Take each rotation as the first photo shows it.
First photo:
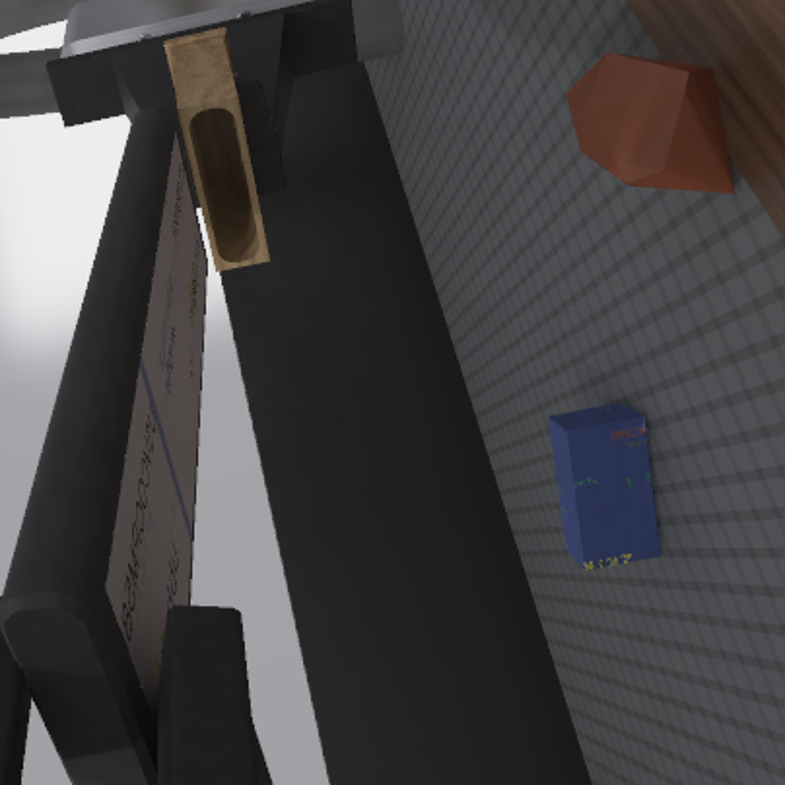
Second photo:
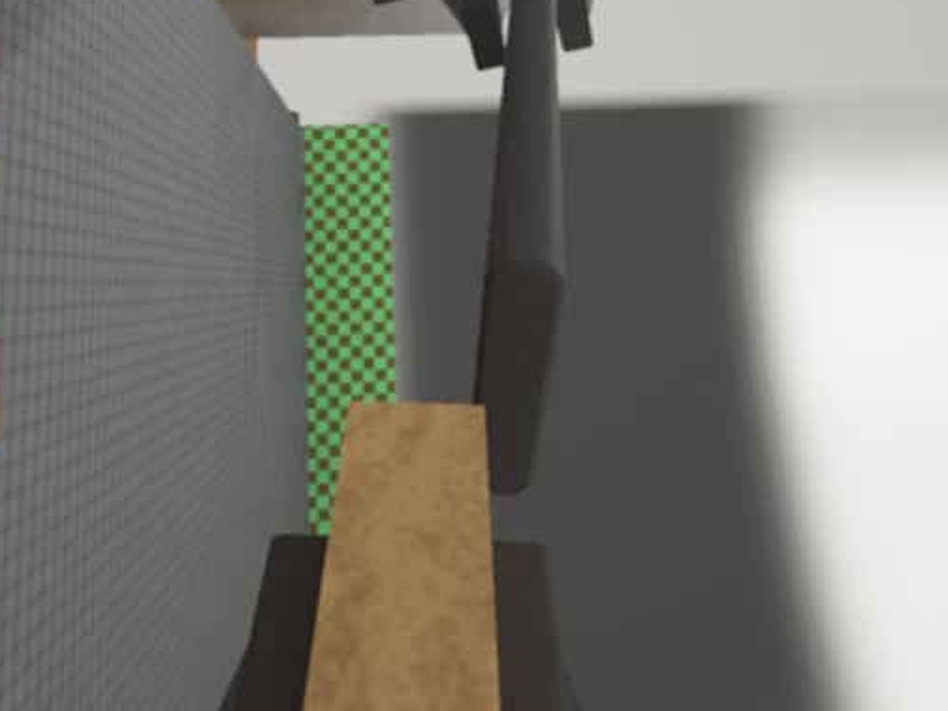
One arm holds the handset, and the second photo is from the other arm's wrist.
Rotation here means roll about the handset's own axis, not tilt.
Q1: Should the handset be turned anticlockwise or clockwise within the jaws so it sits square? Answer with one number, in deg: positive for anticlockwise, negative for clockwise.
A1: -16.8
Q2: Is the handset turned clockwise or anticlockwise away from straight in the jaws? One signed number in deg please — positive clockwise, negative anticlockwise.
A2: -16.8
